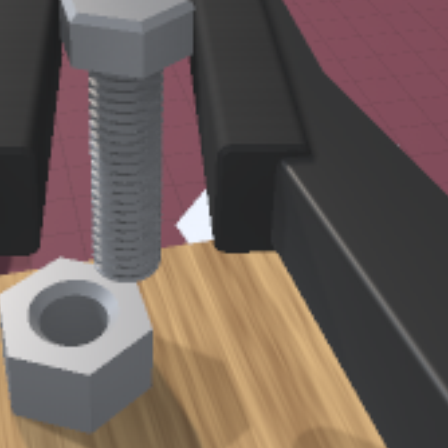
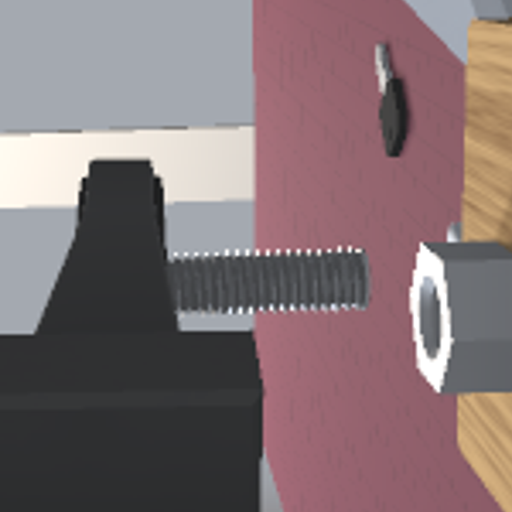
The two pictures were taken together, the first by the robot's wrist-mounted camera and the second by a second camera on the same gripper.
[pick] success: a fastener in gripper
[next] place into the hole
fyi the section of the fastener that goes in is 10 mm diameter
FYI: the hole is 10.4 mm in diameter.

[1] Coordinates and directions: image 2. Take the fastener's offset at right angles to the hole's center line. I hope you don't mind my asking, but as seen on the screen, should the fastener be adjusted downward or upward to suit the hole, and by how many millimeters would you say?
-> Downward, 6.4 mm
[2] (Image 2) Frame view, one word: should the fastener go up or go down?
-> down
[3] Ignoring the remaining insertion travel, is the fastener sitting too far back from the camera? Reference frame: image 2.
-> No.
